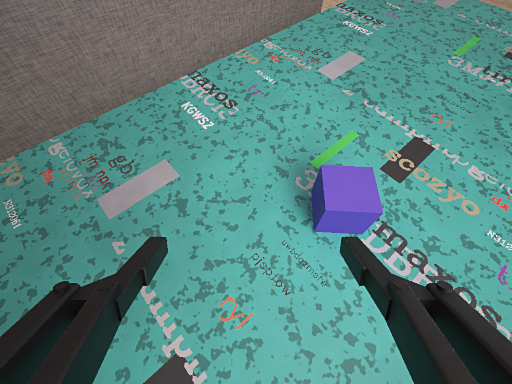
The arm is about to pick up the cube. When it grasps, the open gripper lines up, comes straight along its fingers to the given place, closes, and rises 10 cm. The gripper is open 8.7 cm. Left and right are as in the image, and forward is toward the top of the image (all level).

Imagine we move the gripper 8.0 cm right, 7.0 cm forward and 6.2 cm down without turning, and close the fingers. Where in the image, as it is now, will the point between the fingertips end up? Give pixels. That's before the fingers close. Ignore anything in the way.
[347, 190]

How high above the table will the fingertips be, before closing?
4.6 cm

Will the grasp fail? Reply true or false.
false

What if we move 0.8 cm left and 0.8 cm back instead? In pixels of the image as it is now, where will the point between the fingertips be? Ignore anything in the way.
[238, 259]

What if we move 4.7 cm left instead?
[160, 244]

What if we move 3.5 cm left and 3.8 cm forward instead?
[194, 180]
